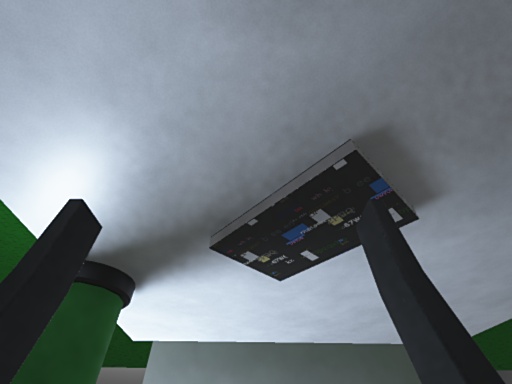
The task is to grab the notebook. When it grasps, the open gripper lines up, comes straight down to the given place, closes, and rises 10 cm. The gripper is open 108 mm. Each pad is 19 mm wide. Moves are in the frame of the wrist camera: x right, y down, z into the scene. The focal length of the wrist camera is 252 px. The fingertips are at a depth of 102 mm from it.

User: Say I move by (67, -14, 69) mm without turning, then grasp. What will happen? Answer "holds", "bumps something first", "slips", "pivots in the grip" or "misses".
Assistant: slips

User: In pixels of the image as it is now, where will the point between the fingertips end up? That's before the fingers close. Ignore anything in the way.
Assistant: (338, 184)
